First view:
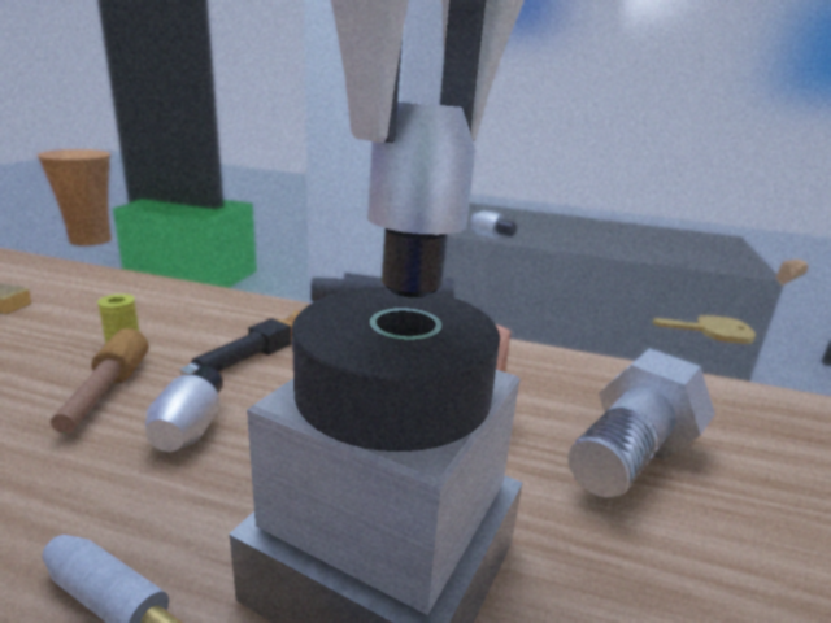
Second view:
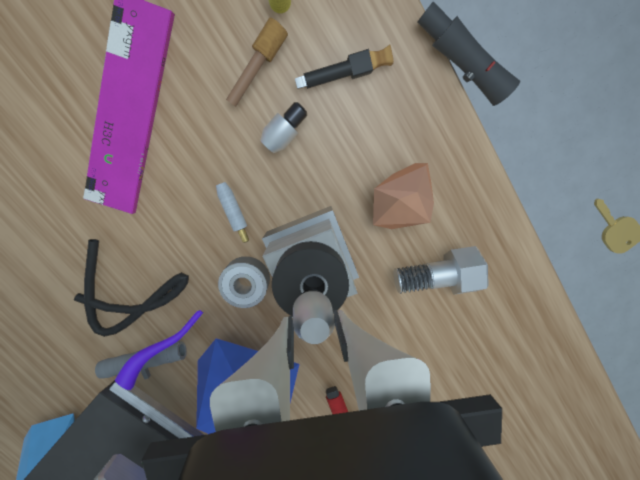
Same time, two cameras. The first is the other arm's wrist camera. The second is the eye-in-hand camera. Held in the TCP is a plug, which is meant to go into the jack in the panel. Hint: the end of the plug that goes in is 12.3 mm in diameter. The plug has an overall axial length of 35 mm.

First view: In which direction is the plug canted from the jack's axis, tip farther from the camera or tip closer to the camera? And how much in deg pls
Closer, 3°
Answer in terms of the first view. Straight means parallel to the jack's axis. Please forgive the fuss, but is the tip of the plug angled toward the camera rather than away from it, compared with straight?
Yes
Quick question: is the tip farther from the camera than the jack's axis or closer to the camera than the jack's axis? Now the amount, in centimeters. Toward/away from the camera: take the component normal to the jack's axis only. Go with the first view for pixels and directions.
Closer, 0.3 cm
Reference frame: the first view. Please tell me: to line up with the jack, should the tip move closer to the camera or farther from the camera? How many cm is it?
Farther, 0.3 cm
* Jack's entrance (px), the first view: [405, 323]
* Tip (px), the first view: [410, 290]
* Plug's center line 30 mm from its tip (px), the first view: [424, 135]
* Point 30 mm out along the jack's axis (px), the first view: [414, 181]
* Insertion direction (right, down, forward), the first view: [-0.06, 0.91, 0.41]
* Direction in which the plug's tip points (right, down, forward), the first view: [-0.09, 0.93, 0.35]
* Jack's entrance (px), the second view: [314, 286]
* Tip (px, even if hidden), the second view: [311, 298]
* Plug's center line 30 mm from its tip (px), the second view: [314, 325]
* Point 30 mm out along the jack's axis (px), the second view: [313, 312]
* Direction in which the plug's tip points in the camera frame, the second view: [-0.07, -0.23, 0.97]
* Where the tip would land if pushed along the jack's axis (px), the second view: [311, 291]
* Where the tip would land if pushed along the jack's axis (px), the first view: [408, 329]
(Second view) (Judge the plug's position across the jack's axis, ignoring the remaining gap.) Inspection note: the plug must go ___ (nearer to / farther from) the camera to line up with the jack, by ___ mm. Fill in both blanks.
Nearer to, 3 mm
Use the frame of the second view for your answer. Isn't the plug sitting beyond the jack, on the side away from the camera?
Yes
